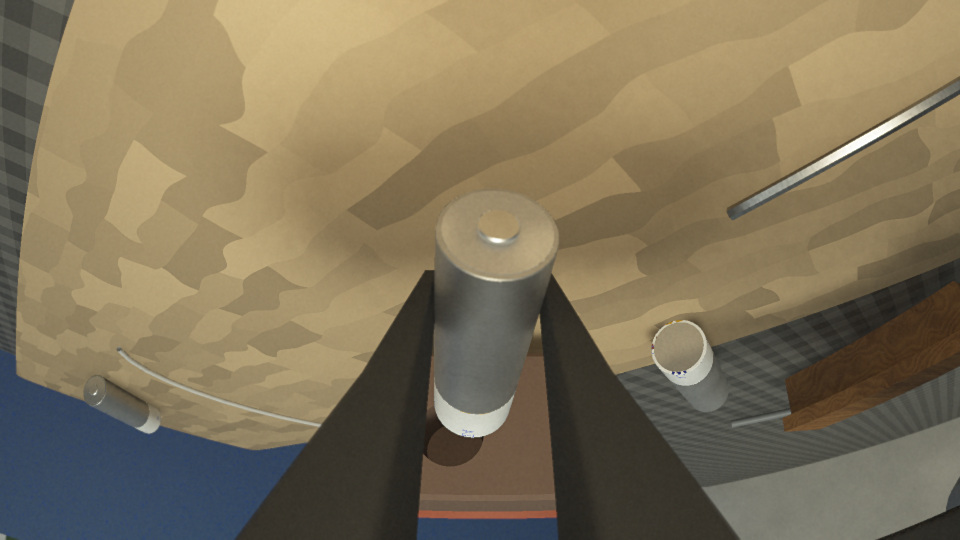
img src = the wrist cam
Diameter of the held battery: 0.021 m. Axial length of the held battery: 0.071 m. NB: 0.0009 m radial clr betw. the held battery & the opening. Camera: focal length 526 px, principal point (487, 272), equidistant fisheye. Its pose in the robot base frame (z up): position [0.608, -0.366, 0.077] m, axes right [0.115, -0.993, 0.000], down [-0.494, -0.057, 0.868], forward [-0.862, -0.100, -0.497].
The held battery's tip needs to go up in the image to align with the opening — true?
No
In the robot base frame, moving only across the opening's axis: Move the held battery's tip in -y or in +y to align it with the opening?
+y
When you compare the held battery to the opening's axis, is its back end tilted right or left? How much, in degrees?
Right, 5 degrees
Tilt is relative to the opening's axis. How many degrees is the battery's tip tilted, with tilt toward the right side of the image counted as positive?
-5°
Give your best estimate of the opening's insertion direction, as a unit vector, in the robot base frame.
[-0.99, -0.11, 0.00]
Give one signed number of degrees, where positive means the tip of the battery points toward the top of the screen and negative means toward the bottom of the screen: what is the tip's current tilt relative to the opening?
-8
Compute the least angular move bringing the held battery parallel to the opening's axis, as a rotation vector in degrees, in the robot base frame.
[1, -8, 5]
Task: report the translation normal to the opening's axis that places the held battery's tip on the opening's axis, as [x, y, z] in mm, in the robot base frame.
[-1.0, 8.3, 1.7]
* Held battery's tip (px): (472, 402)
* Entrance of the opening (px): (450, 433)
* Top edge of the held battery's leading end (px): (472, 369)
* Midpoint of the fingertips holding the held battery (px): (487, 280)
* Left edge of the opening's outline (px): (416, 432)
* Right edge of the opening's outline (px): (483, 433)
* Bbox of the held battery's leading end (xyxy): [434, 369, 509, 437]
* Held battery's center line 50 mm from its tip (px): (487, 298)
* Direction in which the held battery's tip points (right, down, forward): [-0.09, 0.61, 0.78]
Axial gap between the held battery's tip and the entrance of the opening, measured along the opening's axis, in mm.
Unclear when looking along the axis: probably 22 to 41 mm. A look from the side would settle it.
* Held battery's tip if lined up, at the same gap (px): (442, 407)
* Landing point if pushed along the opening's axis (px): (474, 428)
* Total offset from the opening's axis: 8.5 mm
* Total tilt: 10 degrees
